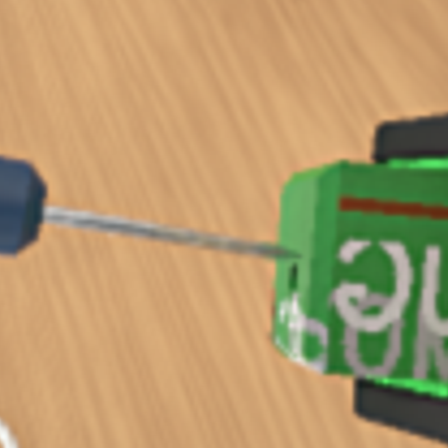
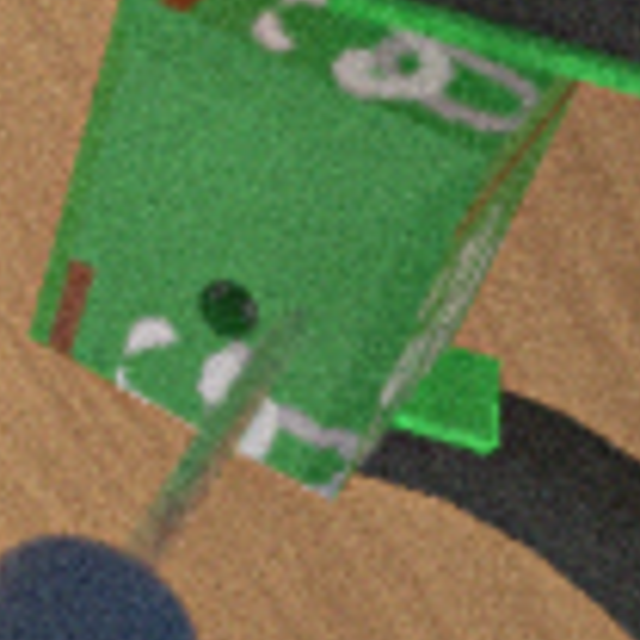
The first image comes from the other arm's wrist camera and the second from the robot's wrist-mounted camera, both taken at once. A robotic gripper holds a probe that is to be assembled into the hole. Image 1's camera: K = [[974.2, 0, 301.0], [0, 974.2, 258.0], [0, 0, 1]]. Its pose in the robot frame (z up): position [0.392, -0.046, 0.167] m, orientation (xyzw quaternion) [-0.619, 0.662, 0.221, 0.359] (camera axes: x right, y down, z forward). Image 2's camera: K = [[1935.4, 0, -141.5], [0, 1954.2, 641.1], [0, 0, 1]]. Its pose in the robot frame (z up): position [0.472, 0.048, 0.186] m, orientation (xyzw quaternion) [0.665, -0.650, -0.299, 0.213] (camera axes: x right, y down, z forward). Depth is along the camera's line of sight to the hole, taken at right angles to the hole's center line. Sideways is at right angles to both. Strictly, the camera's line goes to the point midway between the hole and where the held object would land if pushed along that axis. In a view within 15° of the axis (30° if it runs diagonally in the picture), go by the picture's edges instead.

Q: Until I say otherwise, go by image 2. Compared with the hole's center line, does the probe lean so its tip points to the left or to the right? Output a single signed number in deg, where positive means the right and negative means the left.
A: -4
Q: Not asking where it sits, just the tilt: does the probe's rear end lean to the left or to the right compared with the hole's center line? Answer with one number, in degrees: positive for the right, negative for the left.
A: 4
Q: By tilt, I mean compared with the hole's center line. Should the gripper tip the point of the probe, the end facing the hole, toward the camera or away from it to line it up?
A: Toward the camera
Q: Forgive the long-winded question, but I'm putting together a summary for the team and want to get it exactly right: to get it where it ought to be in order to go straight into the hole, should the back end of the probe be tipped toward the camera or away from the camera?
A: Away
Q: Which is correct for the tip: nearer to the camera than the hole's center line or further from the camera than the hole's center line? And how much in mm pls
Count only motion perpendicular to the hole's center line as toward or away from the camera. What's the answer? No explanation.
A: Nearer, 3.7 mm
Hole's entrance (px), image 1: (293, 279)
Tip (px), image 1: (302, 257)
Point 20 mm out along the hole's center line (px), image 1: (123, 266)
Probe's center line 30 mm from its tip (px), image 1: (36, 211)
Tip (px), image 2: (305, 306)
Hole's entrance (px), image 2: (228, 310)
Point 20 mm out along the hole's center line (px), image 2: (53, 504)
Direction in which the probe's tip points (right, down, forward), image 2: [0.45, -0.56, 0.69]
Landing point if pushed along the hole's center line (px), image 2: (306, 304)
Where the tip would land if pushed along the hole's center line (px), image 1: (303, 257)
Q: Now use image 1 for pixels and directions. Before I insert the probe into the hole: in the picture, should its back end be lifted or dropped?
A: Dropped
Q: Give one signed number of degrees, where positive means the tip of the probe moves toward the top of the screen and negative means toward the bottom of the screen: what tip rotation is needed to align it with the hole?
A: 5
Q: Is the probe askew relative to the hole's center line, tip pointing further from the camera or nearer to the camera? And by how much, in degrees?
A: Further, 5°
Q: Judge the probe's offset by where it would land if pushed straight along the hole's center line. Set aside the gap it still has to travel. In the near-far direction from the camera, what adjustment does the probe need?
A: Move it farther from the camera.
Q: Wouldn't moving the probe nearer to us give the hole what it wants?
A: No
